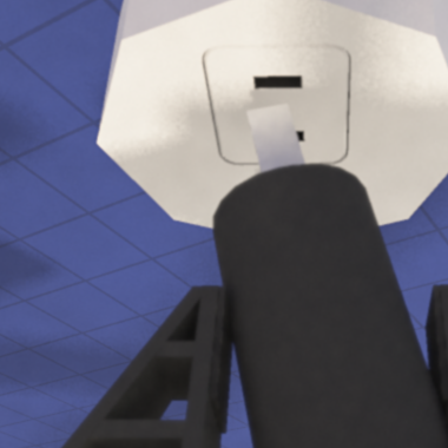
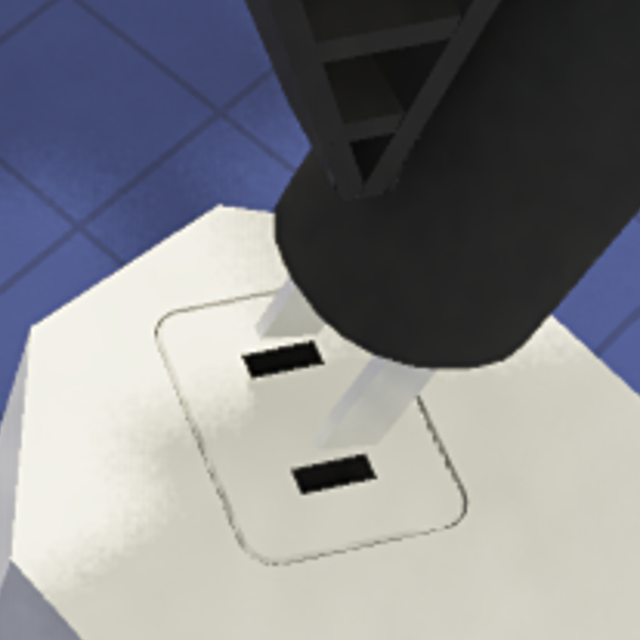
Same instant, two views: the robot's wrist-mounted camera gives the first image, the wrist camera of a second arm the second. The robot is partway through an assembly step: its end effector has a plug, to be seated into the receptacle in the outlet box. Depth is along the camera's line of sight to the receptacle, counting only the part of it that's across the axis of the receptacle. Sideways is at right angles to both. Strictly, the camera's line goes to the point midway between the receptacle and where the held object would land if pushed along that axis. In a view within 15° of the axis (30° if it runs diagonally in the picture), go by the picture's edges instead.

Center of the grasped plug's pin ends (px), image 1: (270, 139)
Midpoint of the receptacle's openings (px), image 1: (280, 110)
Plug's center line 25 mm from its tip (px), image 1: (302, 261)
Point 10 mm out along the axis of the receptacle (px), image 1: (278, 158)
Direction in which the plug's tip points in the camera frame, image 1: [-0.21, -0.80, 0.56]
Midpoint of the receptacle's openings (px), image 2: (307, 415)
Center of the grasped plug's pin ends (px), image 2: (312, 387)
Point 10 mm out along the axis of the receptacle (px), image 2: (339, 361)
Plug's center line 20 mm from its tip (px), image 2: (420, 242)
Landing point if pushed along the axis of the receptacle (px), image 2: (294, 419)
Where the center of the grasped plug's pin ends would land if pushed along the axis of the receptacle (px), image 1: (271, 110)

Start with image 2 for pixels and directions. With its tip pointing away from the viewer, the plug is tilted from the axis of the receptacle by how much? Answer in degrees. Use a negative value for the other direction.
-13

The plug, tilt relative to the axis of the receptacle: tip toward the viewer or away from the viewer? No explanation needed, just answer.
Toward

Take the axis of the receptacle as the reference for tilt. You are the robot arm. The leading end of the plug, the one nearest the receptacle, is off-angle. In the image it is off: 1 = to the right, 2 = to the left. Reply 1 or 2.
2

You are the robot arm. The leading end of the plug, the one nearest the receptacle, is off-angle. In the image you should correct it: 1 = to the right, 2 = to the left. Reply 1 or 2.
1

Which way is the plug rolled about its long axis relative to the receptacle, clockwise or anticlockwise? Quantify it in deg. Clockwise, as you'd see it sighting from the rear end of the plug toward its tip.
0°

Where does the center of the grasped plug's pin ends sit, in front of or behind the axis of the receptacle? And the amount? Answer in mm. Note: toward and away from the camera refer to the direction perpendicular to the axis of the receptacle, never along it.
In front, 1 mm

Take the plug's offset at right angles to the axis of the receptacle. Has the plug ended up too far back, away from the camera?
No

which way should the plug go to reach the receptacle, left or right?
right

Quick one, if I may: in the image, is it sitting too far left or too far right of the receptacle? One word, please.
left
